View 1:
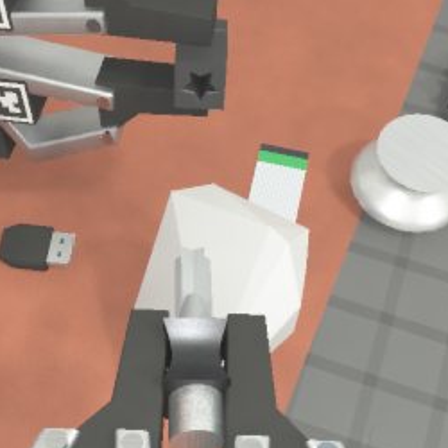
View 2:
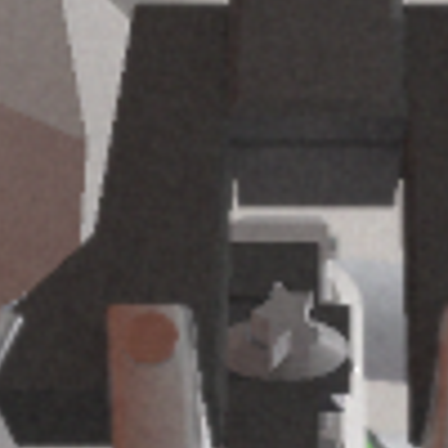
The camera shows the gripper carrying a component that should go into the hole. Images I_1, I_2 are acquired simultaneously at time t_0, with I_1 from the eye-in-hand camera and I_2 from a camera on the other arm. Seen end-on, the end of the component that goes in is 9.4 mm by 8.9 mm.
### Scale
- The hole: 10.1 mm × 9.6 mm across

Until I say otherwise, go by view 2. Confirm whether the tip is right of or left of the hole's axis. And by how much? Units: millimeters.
left, 4 mm
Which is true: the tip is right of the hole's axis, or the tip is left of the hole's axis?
left
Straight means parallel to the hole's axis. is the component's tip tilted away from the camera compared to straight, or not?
no
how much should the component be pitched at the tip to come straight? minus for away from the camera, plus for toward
-4°
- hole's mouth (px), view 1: [199, 86]
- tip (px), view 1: [192, 256]
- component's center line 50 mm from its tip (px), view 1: [196, 442]
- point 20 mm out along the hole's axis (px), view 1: [197, 129]
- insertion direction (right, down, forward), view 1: [0.04, -0.85, 0.53]
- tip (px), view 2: [285, 311]
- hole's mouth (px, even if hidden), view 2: [316, 138]
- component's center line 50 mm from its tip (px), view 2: [277, 378]
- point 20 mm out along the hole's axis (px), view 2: [316, 206]
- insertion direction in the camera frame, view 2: [0.00, -0.43, -0.90]
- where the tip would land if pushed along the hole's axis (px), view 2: [274, 133]
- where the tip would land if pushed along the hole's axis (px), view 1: [201, 98]
